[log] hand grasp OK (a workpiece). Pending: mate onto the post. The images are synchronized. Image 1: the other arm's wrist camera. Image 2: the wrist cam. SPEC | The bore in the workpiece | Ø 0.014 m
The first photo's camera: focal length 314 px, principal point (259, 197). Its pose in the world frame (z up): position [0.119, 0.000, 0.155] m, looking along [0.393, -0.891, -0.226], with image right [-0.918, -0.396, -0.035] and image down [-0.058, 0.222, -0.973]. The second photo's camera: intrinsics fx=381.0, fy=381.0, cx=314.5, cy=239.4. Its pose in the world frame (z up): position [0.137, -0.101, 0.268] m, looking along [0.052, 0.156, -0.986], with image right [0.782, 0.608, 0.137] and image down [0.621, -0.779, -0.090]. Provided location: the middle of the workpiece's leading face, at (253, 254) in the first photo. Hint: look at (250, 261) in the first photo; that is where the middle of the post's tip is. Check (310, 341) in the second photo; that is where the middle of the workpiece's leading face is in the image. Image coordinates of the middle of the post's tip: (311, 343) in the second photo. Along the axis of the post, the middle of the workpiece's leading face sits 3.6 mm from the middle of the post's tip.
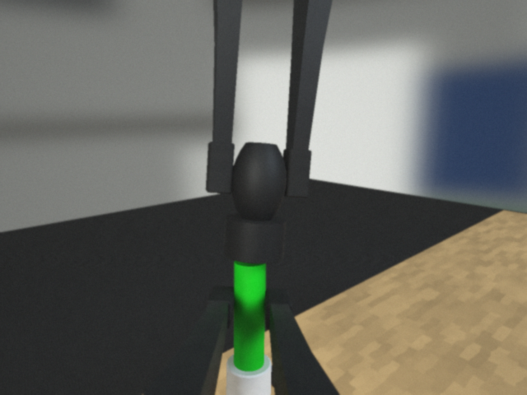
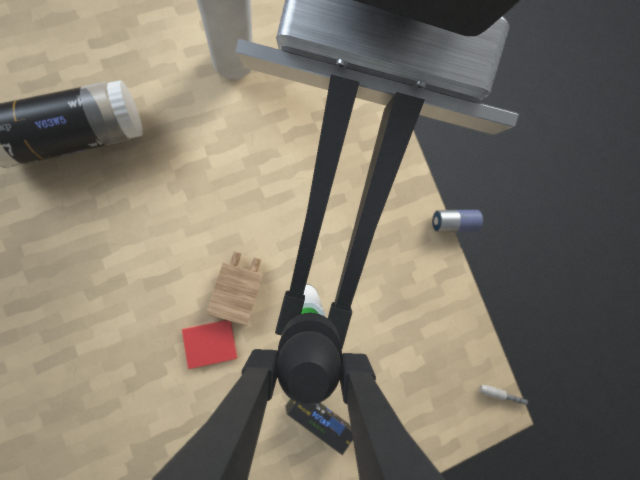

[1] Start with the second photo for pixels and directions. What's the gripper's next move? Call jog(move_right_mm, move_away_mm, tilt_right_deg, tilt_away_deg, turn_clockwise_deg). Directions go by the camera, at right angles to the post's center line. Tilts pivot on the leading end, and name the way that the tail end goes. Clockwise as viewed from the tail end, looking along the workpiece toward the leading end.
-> jog(0.6, 2.2, 3, 2, 0)
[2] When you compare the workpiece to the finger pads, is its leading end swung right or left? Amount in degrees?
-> 0°
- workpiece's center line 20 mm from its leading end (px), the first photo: (256, 207)
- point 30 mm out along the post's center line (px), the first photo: (251, 191)
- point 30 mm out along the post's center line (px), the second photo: (315, 369)
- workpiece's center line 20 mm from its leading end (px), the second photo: (309, 356)
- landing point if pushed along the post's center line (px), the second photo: (309, 339)
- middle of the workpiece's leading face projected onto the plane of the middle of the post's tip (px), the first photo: (253, 263)
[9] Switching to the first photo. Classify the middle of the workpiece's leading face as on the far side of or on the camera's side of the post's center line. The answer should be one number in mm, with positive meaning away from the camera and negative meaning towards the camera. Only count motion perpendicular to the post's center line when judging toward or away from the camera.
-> -2
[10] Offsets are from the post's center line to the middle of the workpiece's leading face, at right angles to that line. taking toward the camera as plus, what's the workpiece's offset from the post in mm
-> +2 mm
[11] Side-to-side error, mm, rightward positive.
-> 1 mm
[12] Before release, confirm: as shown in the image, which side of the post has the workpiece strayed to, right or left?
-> Right
